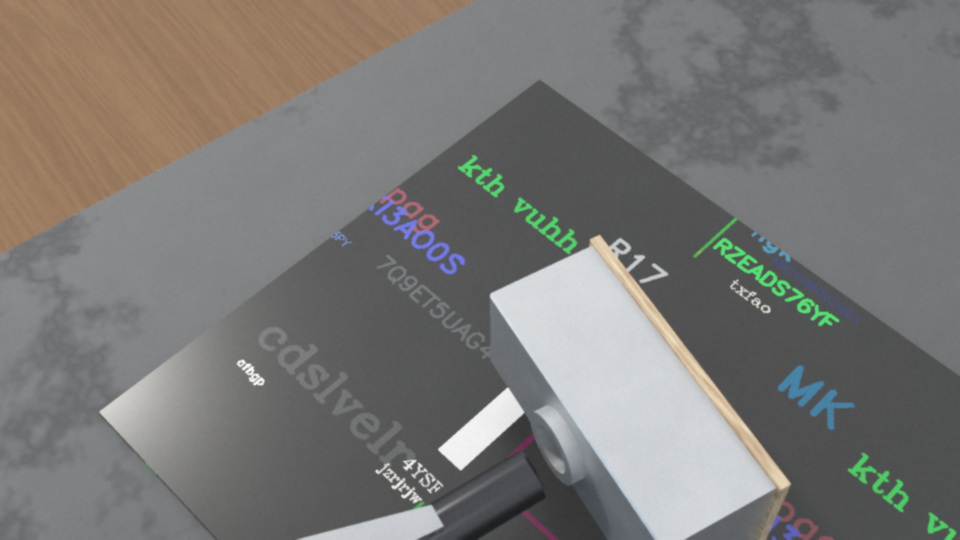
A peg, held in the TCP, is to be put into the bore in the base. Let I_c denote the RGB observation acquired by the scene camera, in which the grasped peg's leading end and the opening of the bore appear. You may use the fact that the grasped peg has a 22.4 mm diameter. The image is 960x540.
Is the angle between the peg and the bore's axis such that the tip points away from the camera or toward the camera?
toward
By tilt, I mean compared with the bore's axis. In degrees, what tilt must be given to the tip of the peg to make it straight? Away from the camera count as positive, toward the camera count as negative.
+6.1°
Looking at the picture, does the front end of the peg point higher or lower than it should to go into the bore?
higher
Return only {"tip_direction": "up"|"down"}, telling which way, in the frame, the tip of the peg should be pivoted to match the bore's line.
{"tip_direction": "down"}
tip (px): (534, 473)
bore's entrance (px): (550, 448)
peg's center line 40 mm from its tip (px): (450, 523)
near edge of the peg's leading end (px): (537, 472)
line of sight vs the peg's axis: 82.3°
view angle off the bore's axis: 74.9°
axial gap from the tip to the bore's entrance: 10.7 mm
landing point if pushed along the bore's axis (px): (556, 461)
